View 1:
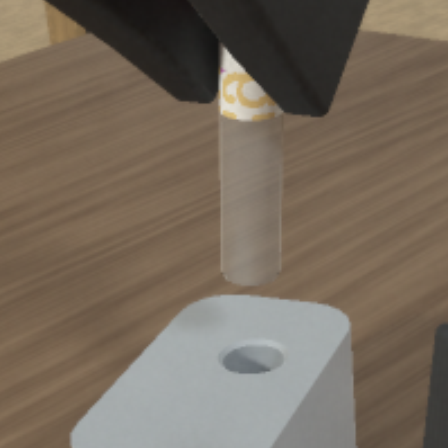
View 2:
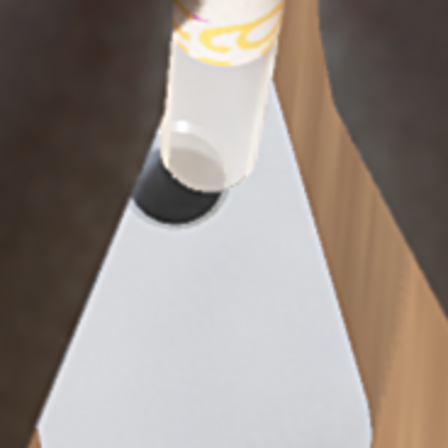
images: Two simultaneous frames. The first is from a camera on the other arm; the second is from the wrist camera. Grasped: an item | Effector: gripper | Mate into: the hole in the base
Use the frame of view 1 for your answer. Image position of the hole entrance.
(253, 356)
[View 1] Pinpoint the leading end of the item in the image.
(250, 273)
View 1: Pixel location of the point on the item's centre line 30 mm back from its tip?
(251, 99)
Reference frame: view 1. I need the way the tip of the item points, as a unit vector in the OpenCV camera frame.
[0.05, 0.89, 0.45]
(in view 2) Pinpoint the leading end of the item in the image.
(209, 148)
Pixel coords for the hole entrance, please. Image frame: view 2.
(175, 174)
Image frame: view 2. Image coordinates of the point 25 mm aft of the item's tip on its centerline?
(221, 31)
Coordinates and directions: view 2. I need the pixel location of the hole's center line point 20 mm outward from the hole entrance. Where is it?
(164, 101)
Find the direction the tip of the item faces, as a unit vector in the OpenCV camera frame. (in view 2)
[-0.01, 0.57, 0.82]
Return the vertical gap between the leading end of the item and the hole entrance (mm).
19.1 mm
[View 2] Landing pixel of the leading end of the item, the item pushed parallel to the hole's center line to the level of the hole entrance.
(216, 214)
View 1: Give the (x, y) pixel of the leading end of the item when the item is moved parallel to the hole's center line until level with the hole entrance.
(258, 373)
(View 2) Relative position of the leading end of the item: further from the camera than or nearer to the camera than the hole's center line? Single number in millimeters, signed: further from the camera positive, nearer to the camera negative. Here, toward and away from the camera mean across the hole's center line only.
-5.1
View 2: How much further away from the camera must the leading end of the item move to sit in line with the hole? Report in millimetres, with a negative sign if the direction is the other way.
+5.1
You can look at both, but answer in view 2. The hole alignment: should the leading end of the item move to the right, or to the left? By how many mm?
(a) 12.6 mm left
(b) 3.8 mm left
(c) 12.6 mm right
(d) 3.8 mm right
b
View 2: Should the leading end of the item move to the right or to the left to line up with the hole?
left
